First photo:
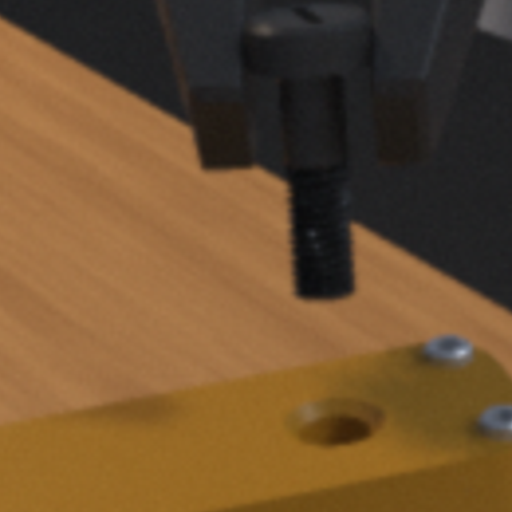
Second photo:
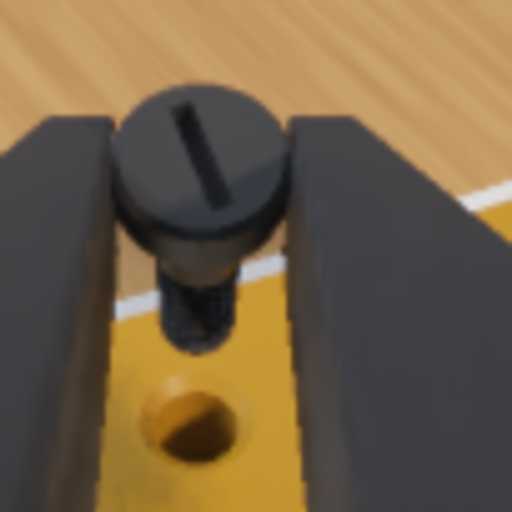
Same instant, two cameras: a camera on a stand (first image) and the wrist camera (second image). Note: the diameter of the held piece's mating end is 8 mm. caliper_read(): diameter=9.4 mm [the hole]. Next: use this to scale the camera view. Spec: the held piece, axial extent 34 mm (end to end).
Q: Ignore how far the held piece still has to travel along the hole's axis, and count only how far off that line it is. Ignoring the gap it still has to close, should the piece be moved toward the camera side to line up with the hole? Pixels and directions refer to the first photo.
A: No
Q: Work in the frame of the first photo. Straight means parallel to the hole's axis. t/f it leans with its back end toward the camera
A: false
